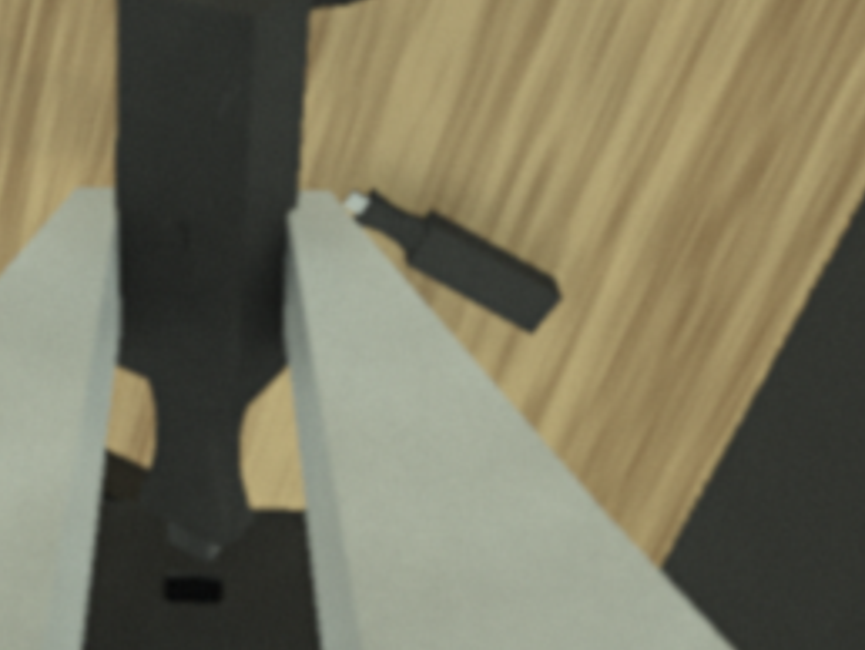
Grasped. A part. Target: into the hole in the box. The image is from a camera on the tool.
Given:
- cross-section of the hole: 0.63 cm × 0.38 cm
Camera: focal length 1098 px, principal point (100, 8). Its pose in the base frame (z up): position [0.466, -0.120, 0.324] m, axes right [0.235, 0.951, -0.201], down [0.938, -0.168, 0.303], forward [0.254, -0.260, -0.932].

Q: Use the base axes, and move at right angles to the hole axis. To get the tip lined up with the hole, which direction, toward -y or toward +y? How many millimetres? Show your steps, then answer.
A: Move to the right ≈ -0.1 mm, along [0.21, 0.97, -0.12]
Move away from the viewer ≈ 0.2 mm, along [-0.01, -0.12, -0.99]
y: -0.1 × 0.97 + 0.2 × -0.12 = -0.1 mm
Answer: -y, 0.1 mm

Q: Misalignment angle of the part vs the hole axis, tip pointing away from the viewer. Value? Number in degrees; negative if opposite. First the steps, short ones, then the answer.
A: If it were straight, the part would be seen about 47° from end-on
It's seen about 47° from end-on
Its tail end leans 47 - 47 = 0°
Answer: 0

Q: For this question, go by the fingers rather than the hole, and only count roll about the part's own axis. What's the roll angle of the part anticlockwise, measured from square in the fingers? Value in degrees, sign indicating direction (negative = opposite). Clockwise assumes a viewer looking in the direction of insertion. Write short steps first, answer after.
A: Across its tip, its midline runs from (172, 532) to (215, 555)
Square in the fingers, that would run from (168, 542) to (219, 545)
So it's rolled about 32° clockwise
Answer: -32

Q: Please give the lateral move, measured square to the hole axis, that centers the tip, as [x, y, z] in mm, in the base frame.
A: [0.0, -0.1, -0.2]

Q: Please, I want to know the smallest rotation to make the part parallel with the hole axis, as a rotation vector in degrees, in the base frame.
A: [0, 0, 2]

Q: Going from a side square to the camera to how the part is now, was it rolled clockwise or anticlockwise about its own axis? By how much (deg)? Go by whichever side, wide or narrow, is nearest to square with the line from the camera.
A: Clockwise, 31°

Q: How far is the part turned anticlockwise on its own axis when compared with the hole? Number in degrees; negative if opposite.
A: -32

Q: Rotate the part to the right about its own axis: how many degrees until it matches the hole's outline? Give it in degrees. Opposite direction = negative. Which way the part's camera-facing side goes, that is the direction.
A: 32

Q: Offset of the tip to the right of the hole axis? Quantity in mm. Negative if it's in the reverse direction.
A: 0.1

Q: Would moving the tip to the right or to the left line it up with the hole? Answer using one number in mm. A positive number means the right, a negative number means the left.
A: -0.1
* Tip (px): (193, 543)
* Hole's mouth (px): (193, 588)
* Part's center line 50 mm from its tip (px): (209, 119)
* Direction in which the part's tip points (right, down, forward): [-0.01, 0.96, 0.29]
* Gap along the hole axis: 6.2 mm
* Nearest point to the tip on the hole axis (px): (192, 542)
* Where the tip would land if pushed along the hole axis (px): (193, 589)
